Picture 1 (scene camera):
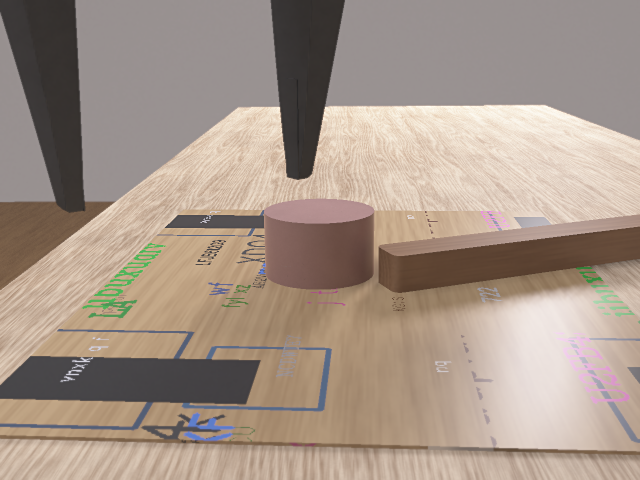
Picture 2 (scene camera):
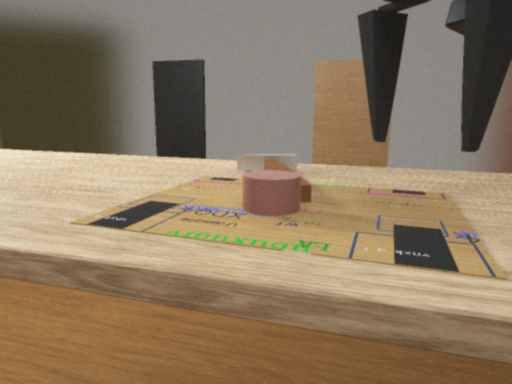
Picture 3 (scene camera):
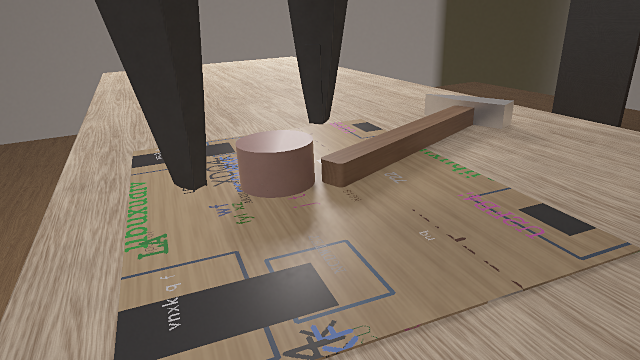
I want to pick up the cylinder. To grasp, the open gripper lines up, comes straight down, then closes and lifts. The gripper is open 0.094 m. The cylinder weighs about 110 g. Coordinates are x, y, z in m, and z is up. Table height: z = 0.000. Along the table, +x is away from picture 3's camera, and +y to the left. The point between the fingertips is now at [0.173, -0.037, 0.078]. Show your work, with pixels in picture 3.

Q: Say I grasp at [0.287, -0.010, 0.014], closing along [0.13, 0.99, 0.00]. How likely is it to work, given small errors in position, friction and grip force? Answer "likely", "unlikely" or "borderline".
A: Open fingertips: [200, 182] and [316, 183]
Their height above the table: 0.014 m
Way in: clear.
The fingers overlap it by 0.024 m from their tips.
They only catch its edge, so the first finger pushes it aside.
Answer: unlikely
